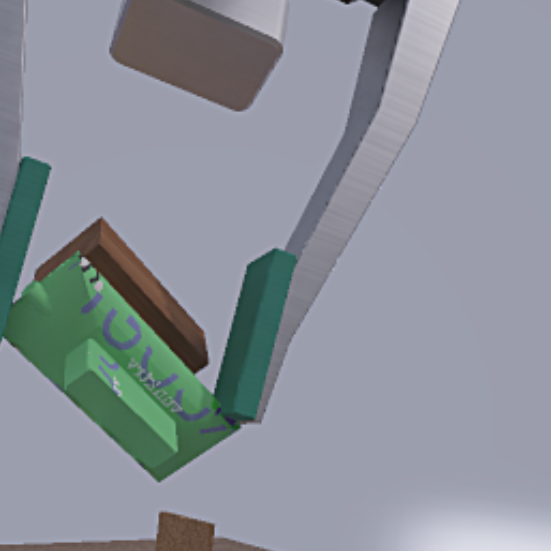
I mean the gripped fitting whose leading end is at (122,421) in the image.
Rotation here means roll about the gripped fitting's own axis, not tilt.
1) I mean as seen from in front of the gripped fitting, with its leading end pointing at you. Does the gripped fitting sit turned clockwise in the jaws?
yes
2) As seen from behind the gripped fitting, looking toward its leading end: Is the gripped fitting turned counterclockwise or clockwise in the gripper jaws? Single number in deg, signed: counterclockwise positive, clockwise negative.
30
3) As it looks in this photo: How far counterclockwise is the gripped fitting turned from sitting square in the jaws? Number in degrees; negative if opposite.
-30
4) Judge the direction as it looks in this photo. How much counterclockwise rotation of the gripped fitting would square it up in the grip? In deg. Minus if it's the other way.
30
